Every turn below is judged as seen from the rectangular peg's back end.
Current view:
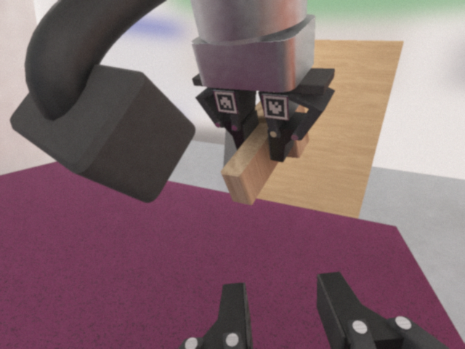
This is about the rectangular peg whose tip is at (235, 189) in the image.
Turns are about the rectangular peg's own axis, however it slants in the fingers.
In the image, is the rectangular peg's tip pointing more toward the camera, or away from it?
Toward

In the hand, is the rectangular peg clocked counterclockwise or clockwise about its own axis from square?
Clockwise
